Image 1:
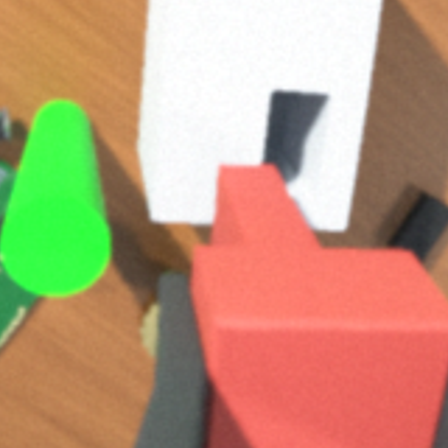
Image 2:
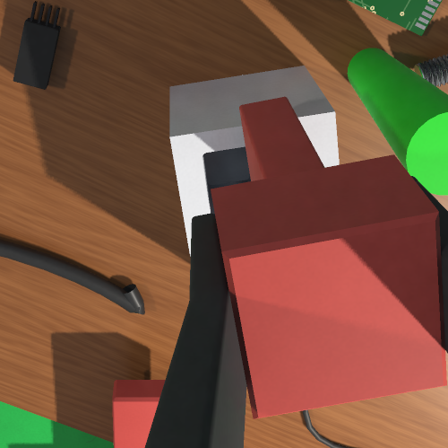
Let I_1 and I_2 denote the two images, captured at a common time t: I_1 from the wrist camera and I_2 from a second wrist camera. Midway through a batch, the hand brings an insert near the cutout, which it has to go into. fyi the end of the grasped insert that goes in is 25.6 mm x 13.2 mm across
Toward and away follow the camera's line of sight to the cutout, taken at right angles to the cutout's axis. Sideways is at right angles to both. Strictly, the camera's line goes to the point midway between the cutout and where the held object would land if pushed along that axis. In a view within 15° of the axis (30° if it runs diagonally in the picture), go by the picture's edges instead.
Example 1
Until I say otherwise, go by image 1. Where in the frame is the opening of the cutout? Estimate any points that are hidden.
[294, 147]
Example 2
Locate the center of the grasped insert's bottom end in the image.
[241, 215]
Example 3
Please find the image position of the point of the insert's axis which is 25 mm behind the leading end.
[258, 258]
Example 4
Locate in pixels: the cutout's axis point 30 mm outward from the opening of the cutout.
[325, 193]
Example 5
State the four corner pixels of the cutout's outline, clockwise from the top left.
[269, 87], [333, 93], [316, 203], [255, 200]
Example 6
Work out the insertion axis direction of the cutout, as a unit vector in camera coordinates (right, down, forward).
[-0.06, -0.45, 0.89]
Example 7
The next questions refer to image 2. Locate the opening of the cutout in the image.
[233, 193]
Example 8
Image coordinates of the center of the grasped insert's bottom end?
[268, 143]
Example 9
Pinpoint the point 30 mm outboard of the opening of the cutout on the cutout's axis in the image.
[242, 239]
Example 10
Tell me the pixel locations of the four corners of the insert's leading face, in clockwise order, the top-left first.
[242, 106], [283, 98], [294, 178], [254, 185]
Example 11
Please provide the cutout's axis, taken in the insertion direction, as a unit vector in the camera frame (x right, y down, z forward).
[-0.02, -0.41, 0.91]
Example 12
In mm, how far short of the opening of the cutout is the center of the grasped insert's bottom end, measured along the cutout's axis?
5.3 mm
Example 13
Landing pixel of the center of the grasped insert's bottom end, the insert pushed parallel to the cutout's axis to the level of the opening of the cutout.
[266, 137]
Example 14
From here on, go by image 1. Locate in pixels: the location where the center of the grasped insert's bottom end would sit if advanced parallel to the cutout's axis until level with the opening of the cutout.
[237, 206]
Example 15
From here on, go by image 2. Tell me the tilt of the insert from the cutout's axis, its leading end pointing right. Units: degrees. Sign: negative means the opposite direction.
-1
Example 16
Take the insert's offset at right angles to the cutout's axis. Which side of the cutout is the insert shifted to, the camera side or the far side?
The camera side, 14.0 mm.
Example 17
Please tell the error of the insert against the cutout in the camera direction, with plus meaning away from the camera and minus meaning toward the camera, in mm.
-14.0 mm
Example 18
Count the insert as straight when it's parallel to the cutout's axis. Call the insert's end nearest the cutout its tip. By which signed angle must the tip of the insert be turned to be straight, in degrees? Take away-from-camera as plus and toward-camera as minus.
+2°
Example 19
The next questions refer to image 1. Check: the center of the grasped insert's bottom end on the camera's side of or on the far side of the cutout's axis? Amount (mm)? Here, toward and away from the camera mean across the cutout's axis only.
far side, 6.5 mm
